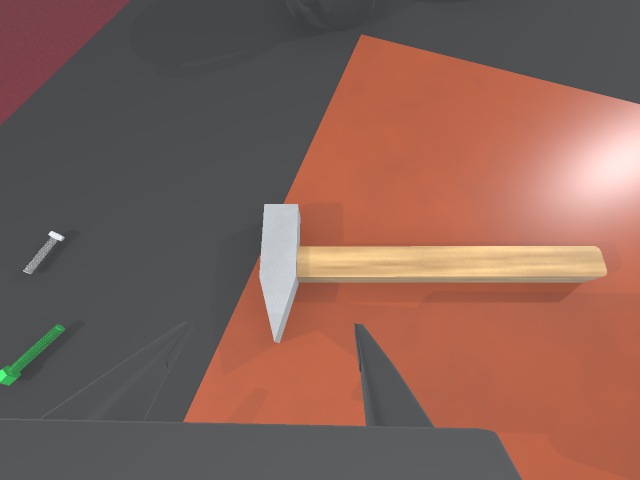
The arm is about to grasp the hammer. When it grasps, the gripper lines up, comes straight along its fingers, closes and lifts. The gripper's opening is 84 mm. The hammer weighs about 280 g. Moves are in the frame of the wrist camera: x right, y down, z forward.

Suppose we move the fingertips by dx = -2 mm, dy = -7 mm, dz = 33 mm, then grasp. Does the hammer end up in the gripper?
Yes.

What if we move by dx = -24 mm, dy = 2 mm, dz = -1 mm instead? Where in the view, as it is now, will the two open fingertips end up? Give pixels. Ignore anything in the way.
[147, 328] and [308, 330]

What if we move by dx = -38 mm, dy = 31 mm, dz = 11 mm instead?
[132, 374] and [282, 377]

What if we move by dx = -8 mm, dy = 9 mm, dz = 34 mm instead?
[202, 325] and [336, 327]

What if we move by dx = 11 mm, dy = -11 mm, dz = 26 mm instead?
[229, 295] and [368, 297]

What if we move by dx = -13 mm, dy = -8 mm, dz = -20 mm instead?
[146, 319] and [329, 322]

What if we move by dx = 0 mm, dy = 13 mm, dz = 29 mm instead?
[211, 333] and [349, 335]

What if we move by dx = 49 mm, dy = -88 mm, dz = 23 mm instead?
[290, 166] and [433, 167]
